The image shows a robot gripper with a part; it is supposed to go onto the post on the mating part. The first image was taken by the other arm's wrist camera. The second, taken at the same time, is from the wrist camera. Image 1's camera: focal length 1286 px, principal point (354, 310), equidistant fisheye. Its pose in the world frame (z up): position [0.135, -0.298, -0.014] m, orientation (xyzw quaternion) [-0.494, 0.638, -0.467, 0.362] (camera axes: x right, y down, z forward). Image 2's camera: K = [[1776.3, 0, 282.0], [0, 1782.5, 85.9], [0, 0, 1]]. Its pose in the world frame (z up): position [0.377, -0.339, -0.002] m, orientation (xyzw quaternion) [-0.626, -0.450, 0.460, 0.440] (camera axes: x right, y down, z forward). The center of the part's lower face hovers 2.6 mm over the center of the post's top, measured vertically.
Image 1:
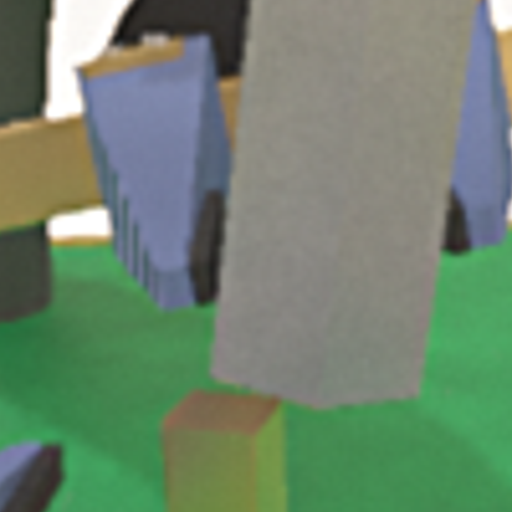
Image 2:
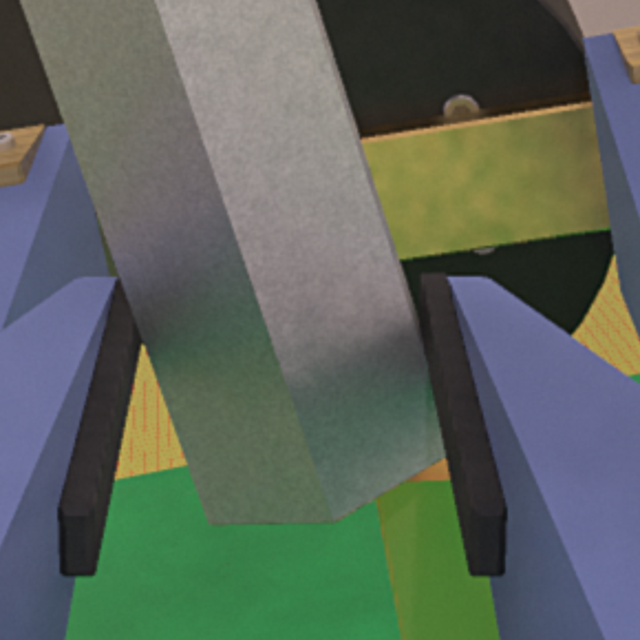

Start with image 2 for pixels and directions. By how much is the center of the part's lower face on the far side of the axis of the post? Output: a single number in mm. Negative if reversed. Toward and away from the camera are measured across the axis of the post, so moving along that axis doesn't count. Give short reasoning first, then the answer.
Image 2: leading end at (330, 459), post at (441, 454)
Image 1: leading end at (312, 370), post at (223, 411)
Let g be the gap along the axis, d the offset away from image 2's camera, and s the offset to the right in image 2
s ≈ -8.6 mm
In image 2 it looks 1.0 mm out along the axis: 0.92 g + 0.39 d + 0.01 s = 1.0
In image 1 it looks 3.6 mm out along the axis: 0.93 g - 0.37 d + 0.01 s = 3.6
Solving: g = 2.6 mm, d = -3.4 mm
Answer: -3.4
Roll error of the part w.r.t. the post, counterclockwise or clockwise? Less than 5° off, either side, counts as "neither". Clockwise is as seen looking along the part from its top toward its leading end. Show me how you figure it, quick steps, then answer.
Across its leading end, its midline runs from (212, 494) to (449, 423)
Matched to the post, that would run from (218, 478) to (447, 439)
So it's rolled about 16° counterclockwise
Answer: counterclockwise
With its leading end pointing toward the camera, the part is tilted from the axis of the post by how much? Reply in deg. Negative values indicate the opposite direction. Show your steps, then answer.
If it were straight, the part would be seen about 67° from end-on
It's seen about 66° from end-on
Its top leans 67 - 66 = 1° toward the camera, so its leading end points away from the camera
Answer: -1
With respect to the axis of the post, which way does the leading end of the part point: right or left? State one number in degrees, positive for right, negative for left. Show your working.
Leading end at (330, 459)
30 mm back along its center line: (208, 99)
If it were straight, that would be at (259, 84)
The difference has a component of 52.9 px left
At about 13.47 px/mm, that's 52.9 / 13.47 = 3.9 mm
Its top leans asin(3.9 / 30) = 7° that way, so its leading end points right
Answer: 7
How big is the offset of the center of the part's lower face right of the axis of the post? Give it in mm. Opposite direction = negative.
-8.6
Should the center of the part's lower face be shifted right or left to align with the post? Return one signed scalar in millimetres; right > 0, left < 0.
8.6
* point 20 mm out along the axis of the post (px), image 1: (216, 202)
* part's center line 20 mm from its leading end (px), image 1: (338, 164)
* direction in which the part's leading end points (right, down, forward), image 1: [-0.13, 0.96, 0.26]
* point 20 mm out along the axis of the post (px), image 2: (398, 214)
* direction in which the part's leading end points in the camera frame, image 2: [0.31, 0.93, 0.21]
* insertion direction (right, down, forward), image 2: [0.18, 0.97, 0.19]
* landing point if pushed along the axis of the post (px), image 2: (336, 490)
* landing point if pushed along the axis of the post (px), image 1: (312, 395)
